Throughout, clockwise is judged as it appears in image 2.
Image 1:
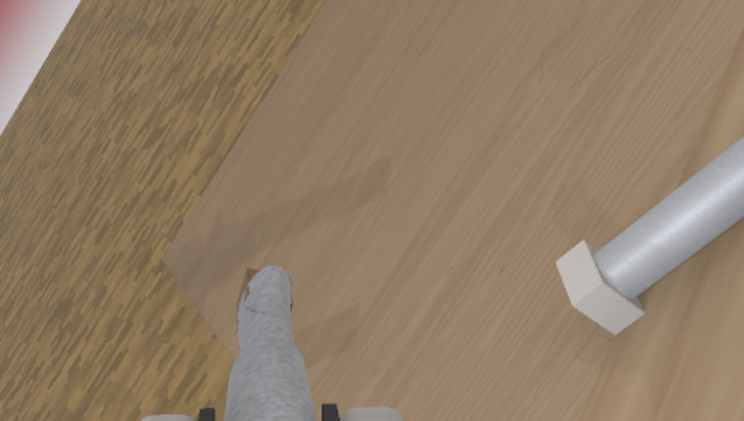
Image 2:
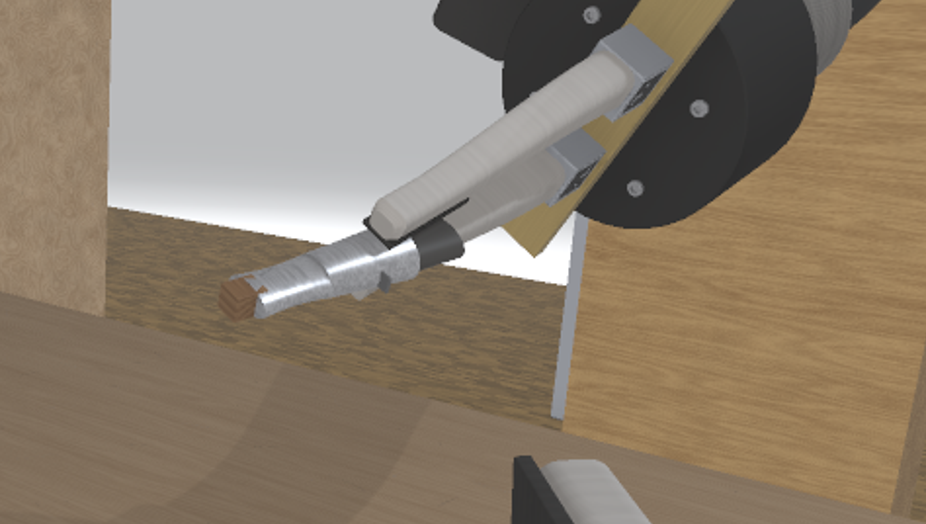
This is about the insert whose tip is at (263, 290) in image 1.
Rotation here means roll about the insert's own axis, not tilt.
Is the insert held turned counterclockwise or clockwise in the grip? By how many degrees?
Counterclockwise, 16°
